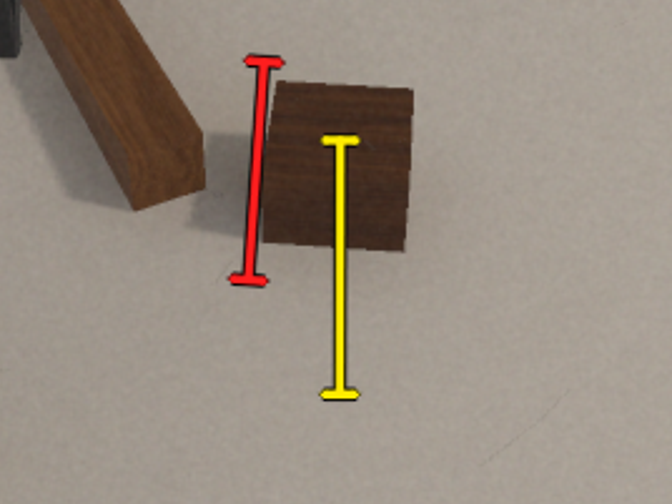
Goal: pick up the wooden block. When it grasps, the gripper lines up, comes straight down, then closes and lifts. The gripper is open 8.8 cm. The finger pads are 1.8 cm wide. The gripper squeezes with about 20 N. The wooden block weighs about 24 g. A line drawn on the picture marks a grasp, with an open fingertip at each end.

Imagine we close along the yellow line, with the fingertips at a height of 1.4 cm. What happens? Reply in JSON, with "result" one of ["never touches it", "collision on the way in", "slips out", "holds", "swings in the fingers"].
{"result": "collision on the way in"}
